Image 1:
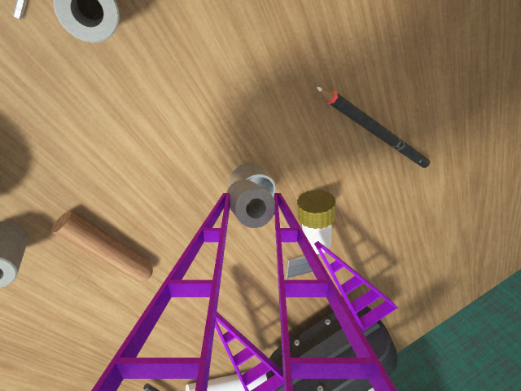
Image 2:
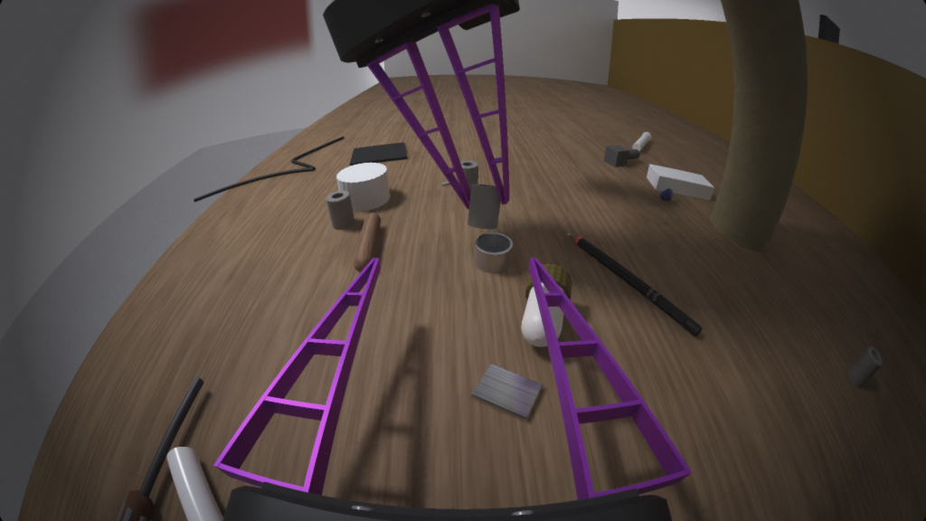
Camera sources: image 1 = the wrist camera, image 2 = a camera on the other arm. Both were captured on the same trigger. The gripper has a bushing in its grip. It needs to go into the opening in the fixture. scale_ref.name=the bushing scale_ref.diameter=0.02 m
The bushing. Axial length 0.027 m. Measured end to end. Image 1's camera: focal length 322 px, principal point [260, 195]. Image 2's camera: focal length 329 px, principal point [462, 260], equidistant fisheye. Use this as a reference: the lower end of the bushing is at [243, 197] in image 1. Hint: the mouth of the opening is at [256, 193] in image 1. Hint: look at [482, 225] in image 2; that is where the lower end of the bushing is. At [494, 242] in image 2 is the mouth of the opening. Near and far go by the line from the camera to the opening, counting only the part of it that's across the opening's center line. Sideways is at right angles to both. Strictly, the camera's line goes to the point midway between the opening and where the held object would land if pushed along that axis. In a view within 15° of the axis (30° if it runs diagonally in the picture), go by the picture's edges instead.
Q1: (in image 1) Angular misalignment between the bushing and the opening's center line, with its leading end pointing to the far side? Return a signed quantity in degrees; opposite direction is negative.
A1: +21

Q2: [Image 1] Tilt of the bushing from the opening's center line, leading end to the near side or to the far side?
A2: far side

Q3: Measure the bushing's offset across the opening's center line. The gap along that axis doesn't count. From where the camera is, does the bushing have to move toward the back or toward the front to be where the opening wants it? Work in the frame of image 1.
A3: back

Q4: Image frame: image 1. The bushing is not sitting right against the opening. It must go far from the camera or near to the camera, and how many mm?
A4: Far from the camera, by 9 mm.

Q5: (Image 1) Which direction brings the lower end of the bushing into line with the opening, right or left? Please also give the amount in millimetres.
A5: 8 mm right

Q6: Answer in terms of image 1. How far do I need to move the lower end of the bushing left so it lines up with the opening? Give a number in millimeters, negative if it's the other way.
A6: -8

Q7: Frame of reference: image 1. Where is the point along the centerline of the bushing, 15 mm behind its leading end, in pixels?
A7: [250, 203]

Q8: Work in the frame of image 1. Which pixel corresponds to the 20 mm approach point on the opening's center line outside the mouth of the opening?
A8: [269, 212]

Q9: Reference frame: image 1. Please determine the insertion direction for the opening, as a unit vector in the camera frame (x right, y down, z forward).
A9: [-0.36, -0.52, 0.78]

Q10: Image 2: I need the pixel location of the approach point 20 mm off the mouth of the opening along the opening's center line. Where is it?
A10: [495, 216]

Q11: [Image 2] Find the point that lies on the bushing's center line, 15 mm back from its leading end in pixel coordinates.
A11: [484, 203]

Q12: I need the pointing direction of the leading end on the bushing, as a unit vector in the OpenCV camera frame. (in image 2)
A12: [-0.10, 0.95, 0.29]

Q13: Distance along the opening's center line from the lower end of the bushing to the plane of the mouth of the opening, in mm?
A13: 8 mm

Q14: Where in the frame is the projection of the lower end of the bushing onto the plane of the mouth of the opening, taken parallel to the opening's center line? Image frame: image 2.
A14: [482, 235]

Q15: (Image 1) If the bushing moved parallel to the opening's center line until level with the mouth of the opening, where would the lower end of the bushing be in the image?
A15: [239, 190]

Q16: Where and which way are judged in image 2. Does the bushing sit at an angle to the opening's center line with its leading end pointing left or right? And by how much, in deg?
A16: 4° left

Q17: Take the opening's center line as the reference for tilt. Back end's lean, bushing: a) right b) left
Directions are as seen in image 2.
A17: a
